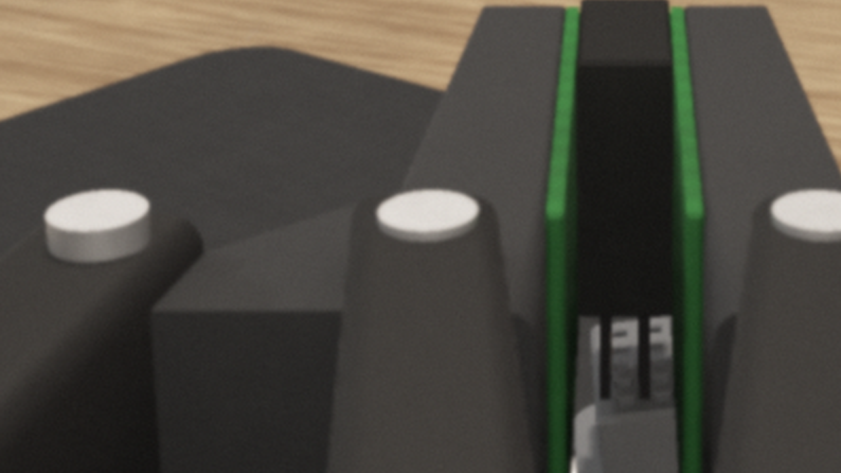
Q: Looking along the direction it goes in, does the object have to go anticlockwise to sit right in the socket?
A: Yes

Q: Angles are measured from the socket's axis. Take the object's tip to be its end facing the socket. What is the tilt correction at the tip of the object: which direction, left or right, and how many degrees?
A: Right, 6°

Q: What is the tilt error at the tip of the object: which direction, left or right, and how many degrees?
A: Left, 6°

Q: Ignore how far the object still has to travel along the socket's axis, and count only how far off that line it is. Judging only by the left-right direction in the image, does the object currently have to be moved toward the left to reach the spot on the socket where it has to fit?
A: No

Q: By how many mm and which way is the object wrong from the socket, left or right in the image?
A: 1.0 mm left

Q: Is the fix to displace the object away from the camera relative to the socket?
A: Yes
